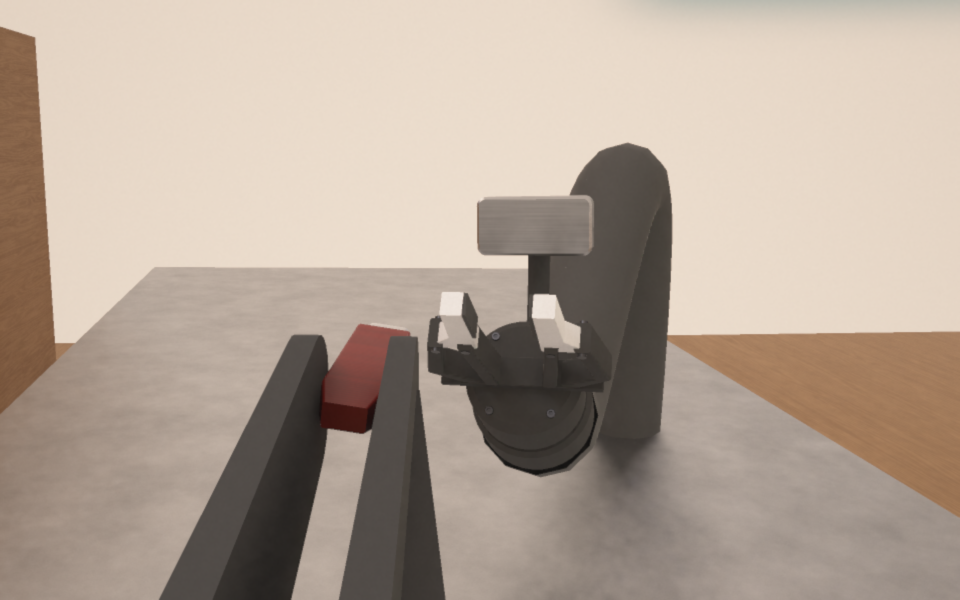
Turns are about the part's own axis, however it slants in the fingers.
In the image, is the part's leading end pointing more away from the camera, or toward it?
away
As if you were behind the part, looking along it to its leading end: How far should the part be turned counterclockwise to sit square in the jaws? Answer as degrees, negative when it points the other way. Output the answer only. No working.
7
